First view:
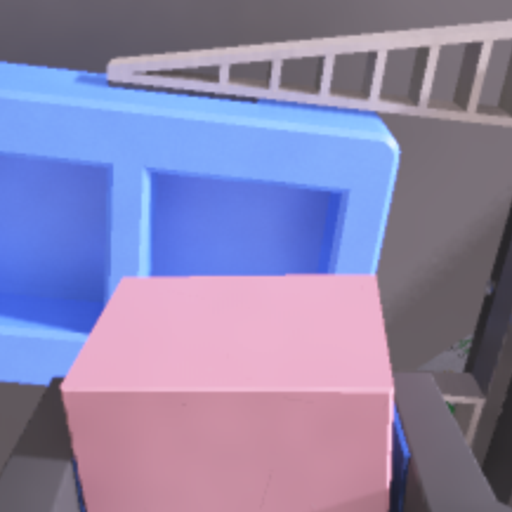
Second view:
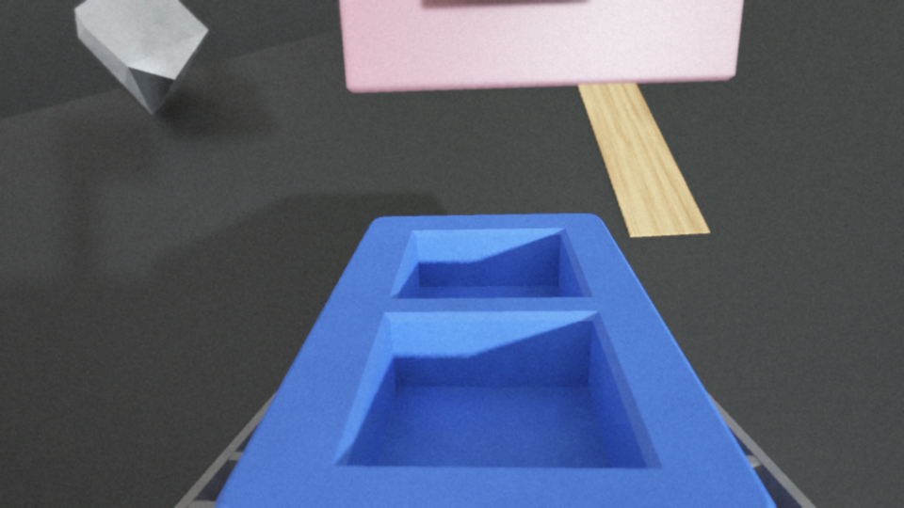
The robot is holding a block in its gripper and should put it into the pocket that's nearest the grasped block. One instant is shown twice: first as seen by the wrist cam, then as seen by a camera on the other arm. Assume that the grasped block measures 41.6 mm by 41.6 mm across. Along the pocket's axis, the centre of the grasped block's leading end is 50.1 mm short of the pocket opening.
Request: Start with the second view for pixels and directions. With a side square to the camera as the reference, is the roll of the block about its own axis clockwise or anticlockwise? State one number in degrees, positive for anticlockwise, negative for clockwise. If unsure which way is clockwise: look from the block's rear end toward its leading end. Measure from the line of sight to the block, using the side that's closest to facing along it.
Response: 12
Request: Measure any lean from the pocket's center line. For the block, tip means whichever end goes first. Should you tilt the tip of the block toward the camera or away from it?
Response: away
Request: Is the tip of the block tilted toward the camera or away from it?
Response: toward
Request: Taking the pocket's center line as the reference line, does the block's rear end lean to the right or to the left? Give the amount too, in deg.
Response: 0°
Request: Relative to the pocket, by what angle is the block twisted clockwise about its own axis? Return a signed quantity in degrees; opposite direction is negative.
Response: -9
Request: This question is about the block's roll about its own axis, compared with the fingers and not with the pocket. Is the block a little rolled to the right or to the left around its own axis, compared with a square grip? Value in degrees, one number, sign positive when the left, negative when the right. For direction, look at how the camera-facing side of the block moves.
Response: -3
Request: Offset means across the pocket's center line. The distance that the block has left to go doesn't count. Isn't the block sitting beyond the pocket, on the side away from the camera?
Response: No
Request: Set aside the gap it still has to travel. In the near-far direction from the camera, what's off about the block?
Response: It's too near the camera.
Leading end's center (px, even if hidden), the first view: [254, 381]
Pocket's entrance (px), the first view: [237, 271]
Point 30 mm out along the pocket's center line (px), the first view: [235, 334]
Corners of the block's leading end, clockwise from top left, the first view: [126, 278], [372, 275], [367, 473], [153, 471]
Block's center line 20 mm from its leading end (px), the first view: [243, 453]
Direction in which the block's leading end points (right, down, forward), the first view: [0.07, -0.45, 0.89]
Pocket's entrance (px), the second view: [492, 373]
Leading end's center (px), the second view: [507, 85]
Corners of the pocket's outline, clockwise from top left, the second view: [389, 315], [593, 314], [648, 461], [344, 458]
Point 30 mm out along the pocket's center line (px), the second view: [490, 214]
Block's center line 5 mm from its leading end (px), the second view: [507, 47]
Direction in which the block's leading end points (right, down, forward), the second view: [0.03, 0.96, 0.29]
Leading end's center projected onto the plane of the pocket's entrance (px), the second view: [506, 384]
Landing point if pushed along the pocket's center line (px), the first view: [252, 264]
